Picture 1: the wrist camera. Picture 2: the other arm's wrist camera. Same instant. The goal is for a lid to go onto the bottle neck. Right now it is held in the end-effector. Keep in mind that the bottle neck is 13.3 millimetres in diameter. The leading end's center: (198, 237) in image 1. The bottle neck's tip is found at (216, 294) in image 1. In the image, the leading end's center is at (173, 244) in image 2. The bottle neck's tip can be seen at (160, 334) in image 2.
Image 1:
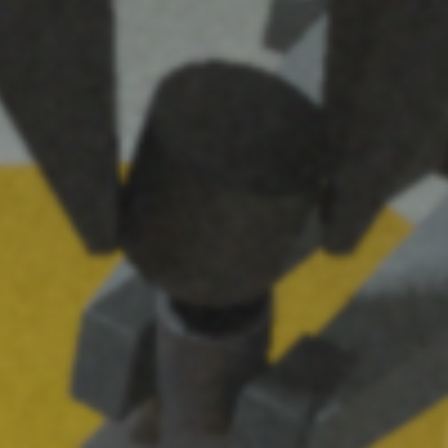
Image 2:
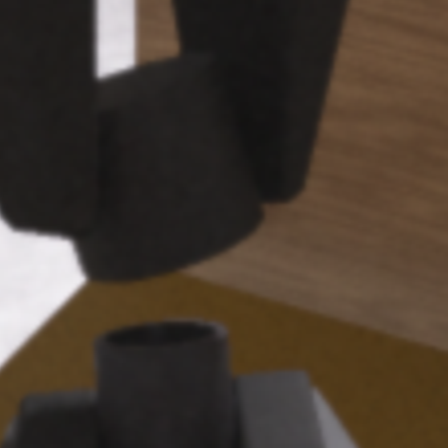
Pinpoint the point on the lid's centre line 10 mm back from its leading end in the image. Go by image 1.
(225, 171)
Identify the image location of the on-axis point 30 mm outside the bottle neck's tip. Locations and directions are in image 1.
(223, 83)
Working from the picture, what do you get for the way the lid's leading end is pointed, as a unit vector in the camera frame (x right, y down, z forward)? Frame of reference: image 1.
[-0.26, 0.64, 0.72]
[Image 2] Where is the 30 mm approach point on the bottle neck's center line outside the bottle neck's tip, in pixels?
(134, 27)
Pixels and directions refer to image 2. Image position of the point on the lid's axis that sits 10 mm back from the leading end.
(142, 149)
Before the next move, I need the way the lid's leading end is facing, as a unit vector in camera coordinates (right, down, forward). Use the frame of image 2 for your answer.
[0.29, 0.93, 0.24]
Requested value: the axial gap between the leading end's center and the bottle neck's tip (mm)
8.6
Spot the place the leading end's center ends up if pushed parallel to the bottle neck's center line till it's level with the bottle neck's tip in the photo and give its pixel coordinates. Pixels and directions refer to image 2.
(180, 330)
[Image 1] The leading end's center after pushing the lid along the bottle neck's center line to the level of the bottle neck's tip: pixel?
(197, 290)
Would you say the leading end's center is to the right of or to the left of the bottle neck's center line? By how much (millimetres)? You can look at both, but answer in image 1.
2.1 mm left
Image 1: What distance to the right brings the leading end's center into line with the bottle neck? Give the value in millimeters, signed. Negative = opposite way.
2.1
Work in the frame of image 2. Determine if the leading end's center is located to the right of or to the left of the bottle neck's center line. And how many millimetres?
2.0 mm right
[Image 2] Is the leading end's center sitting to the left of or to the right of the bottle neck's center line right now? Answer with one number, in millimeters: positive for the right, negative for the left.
2.0
